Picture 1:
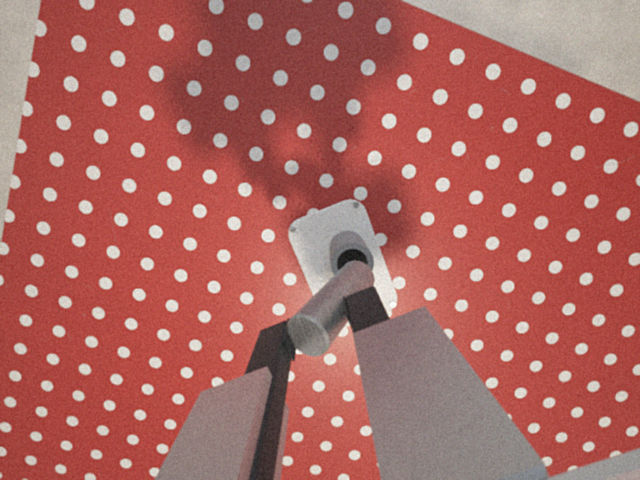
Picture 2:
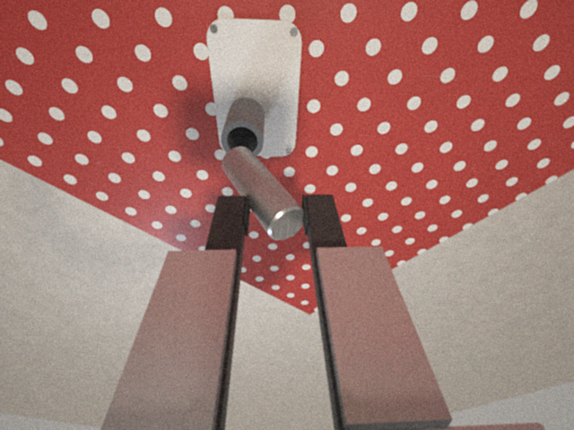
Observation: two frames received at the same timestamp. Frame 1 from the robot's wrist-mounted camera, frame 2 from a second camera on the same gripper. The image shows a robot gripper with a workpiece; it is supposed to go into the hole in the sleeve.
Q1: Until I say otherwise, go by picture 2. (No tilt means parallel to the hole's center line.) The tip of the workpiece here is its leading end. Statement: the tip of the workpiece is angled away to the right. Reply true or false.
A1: false
